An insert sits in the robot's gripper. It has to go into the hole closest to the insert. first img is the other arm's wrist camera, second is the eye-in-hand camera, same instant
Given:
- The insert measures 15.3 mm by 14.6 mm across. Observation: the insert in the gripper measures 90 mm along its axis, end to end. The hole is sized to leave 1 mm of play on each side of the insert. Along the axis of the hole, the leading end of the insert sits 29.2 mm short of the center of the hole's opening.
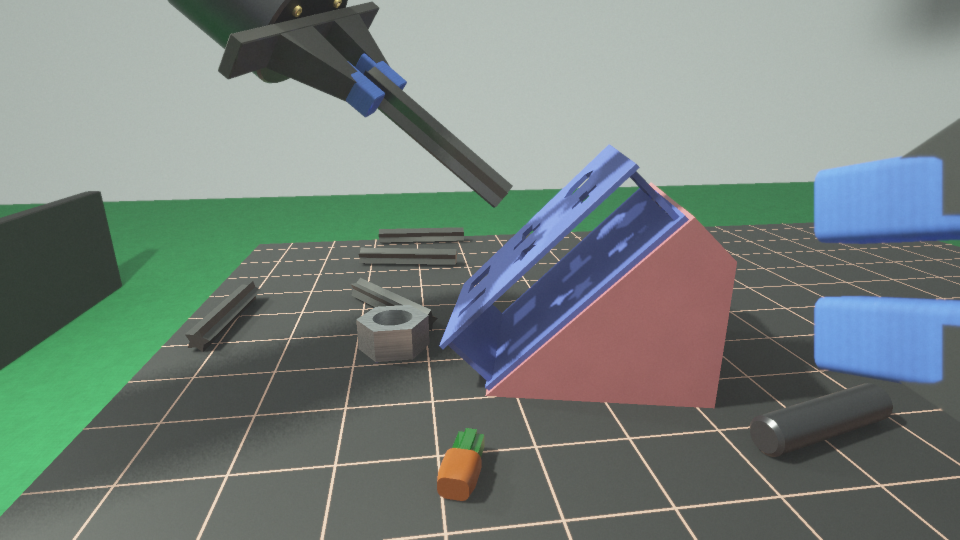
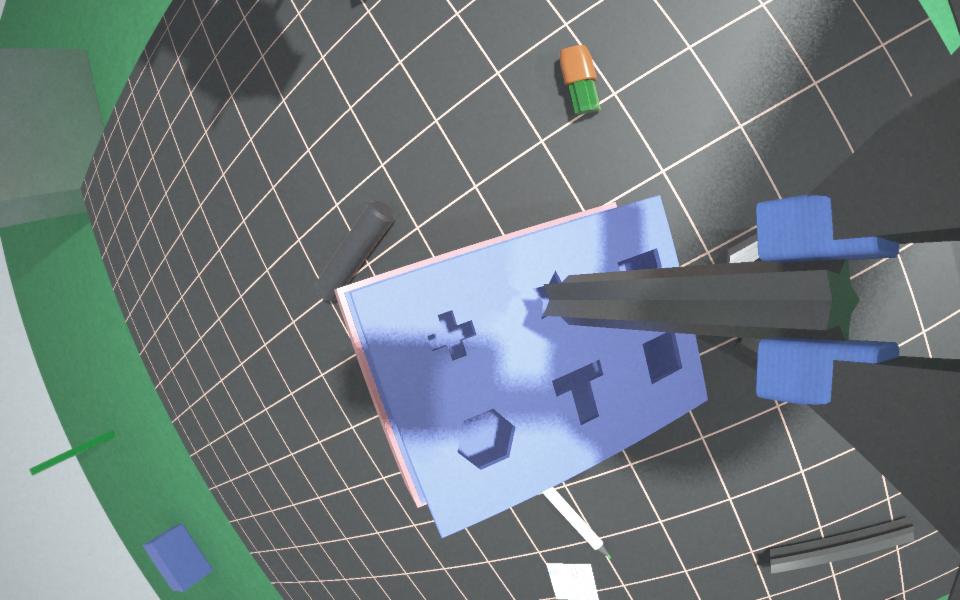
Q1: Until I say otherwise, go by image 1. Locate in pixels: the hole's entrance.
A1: [525, 252]
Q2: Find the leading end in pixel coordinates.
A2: [503, 198]
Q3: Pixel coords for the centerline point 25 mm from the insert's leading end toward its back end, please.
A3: [465, 165]
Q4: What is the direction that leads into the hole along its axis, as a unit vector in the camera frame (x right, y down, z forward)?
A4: [0.72, 0.68, 0.15]
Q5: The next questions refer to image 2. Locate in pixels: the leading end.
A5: [561, 300]
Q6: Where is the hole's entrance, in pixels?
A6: [555, 297]
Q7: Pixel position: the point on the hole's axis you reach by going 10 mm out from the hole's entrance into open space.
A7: [568, 297]
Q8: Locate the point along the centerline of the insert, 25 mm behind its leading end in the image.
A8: [612, 300]
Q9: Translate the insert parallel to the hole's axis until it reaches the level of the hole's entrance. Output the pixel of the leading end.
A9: [523, 299]
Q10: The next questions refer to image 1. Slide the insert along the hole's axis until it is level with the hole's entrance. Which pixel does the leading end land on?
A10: [542, 237]
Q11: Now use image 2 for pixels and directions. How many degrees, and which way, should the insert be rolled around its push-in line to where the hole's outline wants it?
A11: 18° counterclockwise.
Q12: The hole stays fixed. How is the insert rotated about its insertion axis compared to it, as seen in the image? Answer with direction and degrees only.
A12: clockwise 18 degrees
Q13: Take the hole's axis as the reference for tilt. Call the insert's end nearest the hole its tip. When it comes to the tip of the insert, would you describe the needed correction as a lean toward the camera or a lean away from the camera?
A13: Away
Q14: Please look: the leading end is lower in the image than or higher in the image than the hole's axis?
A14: Lower
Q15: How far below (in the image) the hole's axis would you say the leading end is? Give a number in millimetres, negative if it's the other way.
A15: 1
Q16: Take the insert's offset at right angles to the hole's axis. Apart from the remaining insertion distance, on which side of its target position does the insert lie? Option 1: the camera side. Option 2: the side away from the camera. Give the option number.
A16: 1
